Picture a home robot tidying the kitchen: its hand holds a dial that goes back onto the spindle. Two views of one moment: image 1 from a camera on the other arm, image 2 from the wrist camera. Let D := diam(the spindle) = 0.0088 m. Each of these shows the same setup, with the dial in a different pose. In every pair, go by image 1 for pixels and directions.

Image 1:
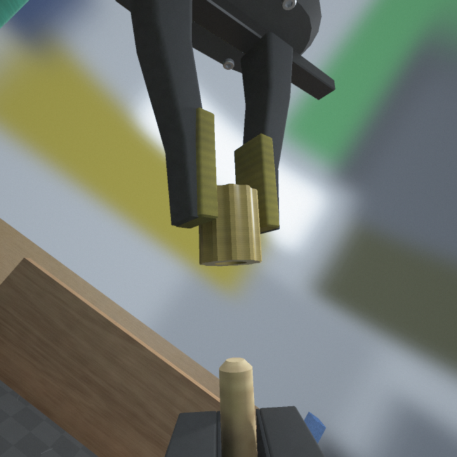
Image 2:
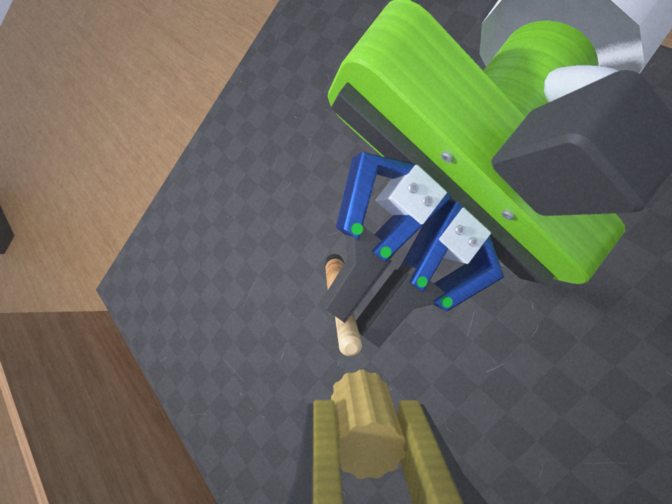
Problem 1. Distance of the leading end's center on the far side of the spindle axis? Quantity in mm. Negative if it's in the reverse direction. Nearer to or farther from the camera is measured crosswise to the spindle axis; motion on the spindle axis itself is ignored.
0.0
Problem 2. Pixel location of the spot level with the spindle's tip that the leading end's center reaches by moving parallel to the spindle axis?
(235, 359)

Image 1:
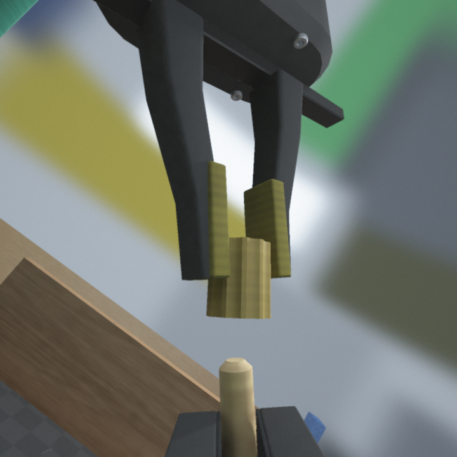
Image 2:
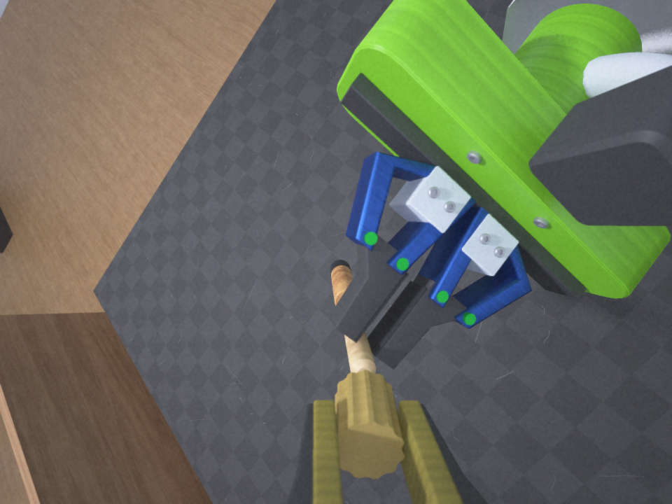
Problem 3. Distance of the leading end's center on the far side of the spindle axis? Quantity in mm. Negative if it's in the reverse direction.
0.9
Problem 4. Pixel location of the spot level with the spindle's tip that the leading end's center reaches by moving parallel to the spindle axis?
(240, 358)
